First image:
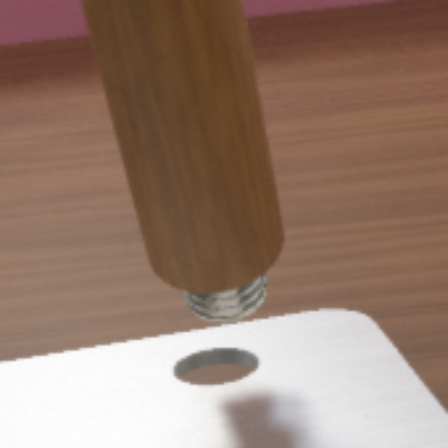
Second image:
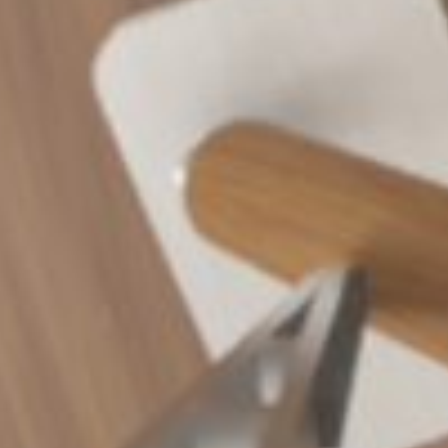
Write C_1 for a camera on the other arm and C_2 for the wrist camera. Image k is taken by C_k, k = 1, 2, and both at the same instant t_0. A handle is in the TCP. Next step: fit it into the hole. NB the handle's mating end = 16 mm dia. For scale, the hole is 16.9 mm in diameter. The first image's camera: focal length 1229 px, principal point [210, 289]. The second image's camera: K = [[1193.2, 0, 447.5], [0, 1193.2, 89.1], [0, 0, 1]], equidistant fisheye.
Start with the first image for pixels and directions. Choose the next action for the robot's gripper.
Tilt the handle's back end 4° to the right and 26° away from the viewer, pivoting on its tip. Move the handle 4 mm to the left and 2 mm toward the viewer. Then push it straight in.
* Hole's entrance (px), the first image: [215, 366]
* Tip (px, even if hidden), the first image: [226, 292]
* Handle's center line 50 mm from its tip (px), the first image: [180, 84]
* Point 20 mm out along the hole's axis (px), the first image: [204, 268]
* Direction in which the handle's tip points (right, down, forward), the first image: [0.16, 0.67, 0.73]
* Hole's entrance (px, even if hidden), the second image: [228, 168]
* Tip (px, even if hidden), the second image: [212, 171]
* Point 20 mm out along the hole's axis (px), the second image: [228, 194]
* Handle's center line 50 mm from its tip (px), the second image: [350, 232]
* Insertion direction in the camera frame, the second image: [-0.18, -0.18, 0.97]
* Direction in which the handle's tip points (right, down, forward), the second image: [-0.60, -0.13, 0.79]
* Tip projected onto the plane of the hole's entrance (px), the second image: [212, 154]
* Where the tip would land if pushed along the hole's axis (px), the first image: [234, 358]
